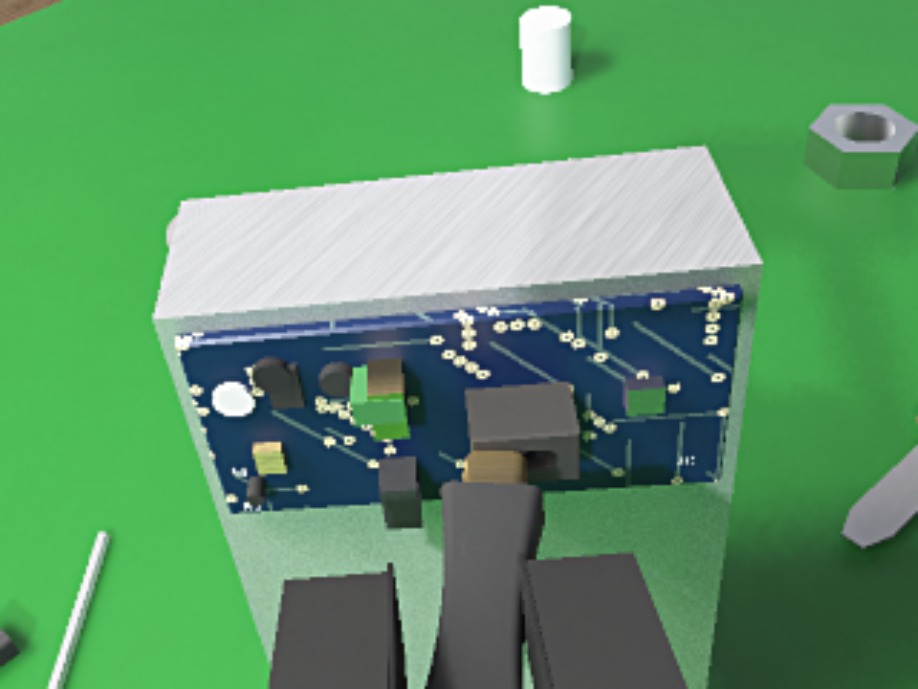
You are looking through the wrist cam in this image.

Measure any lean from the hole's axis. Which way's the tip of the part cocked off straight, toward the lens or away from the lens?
Away
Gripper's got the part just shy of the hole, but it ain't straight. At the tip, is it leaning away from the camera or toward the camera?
Away
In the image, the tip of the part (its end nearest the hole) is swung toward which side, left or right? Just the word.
right
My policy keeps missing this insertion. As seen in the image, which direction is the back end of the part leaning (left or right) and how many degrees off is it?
Left, 8 degrees
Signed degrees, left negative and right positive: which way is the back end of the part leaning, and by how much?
-8°
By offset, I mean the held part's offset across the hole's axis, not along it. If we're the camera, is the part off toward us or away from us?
toward us
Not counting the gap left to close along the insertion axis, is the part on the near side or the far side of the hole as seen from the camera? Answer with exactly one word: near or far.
near
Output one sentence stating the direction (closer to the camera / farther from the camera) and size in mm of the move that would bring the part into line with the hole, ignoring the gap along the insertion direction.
Move it 1.8 mm farther from the camera.
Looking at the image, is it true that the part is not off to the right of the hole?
Yes
